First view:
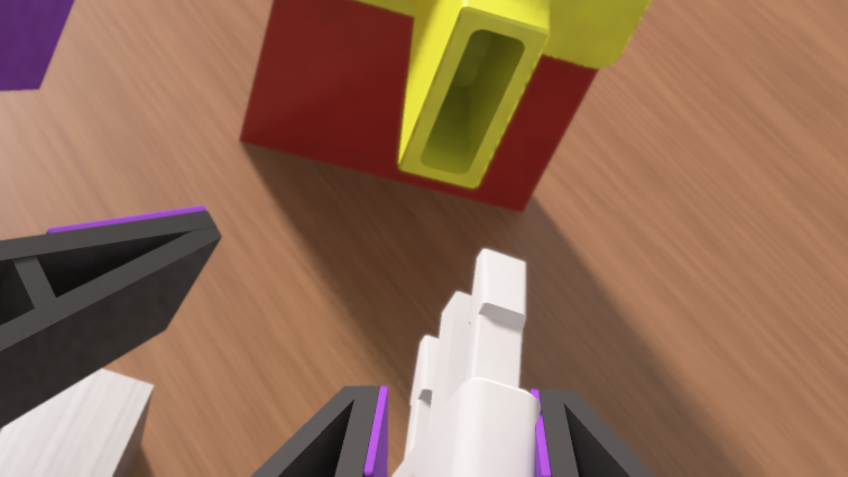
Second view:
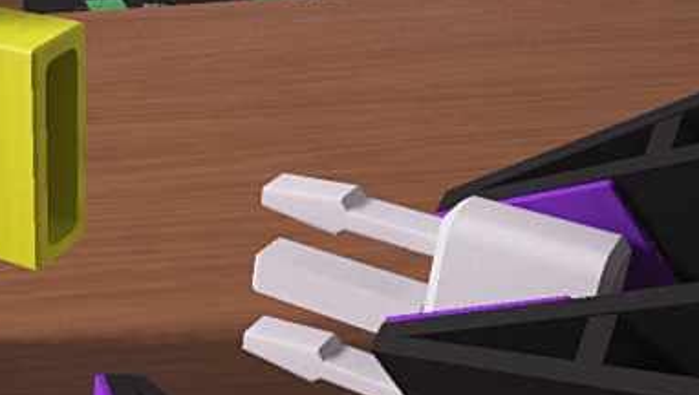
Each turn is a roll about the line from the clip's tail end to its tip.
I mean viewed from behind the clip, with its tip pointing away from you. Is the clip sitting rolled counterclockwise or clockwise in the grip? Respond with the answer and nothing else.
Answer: clockwise

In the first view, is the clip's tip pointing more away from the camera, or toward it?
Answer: away
